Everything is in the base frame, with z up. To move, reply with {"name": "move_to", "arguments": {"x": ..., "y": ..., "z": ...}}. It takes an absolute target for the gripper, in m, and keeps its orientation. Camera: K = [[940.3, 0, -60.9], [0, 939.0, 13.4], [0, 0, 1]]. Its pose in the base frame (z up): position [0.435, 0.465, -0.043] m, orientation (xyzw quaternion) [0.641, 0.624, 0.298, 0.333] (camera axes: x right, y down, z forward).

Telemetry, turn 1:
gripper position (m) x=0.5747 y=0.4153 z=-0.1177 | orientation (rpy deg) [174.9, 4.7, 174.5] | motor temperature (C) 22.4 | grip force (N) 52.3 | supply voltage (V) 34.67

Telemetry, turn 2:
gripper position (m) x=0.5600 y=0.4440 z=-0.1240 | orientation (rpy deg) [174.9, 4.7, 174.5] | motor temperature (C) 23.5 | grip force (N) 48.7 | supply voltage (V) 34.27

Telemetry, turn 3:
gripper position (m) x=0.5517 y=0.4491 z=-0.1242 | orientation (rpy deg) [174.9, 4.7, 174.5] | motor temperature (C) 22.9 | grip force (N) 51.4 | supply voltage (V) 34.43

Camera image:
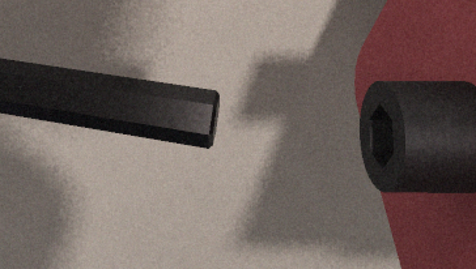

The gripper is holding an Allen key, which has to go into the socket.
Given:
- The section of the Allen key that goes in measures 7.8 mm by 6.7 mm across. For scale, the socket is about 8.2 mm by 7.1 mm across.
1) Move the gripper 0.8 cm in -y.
{"name": "move_to", "arguments": {"x": 0.5517, "y": 0.4411, "z": -0.1242}}
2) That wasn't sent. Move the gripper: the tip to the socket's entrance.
{"name": "move_to", "arguments": {"x": 0.5483, "y": 0.4682, "z": -0.1200}}
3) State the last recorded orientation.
[174.9, 4.7, 174.5]
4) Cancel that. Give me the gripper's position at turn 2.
x=0.5600 y=0.4440 z=-0.1240
